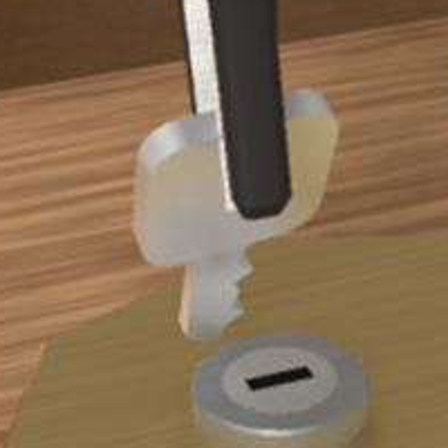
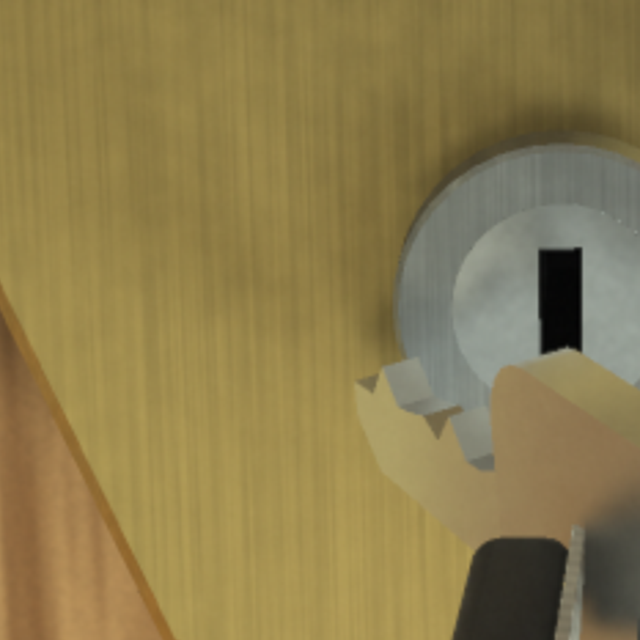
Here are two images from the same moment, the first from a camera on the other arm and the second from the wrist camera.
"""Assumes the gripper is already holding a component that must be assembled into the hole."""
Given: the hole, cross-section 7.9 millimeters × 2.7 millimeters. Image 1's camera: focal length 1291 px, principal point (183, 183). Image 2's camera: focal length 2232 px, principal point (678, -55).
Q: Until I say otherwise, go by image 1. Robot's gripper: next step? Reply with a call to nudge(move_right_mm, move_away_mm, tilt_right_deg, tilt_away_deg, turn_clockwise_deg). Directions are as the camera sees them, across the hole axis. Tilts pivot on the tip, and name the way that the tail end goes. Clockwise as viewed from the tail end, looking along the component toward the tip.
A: nudge(8.2, -9.8, -7, 28, 5)
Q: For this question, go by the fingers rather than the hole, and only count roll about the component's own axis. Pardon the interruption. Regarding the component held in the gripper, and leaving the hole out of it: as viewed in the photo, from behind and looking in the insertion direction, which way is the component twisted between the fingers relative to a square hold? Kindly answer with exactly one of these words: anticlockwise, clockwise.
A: anticlockwise
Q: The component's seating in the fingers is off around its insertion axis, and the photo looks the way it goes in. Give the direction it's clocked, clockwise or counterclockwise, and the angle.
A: counterclockwise, 9°
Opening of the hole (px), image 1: (279, 378)
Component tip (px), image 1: (209, 332)
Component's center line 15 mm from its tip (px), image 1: (219, 266)
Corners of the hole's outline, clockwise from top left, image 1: (244, 379), (306, 365), (315, 377), (251, 392)
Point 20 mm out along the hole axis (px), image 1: (273, 226)
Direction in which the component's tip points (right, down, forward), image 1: [-0.06, 0.60, 0.80]
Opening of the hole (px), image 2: (560, 309)
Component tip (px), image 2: (373, 392)
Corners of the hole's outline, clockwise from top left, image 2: (538, 248), (581, 247), (583, 369), (539, 369)
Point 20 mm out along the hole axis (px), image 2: (555, 429)
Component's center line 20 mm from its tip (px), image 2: (519, 508)
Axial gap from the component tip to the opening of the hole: 0.8 mm
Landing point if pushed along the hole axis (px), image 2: (374, 388)
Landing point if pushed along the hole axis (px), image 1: (209, 338)
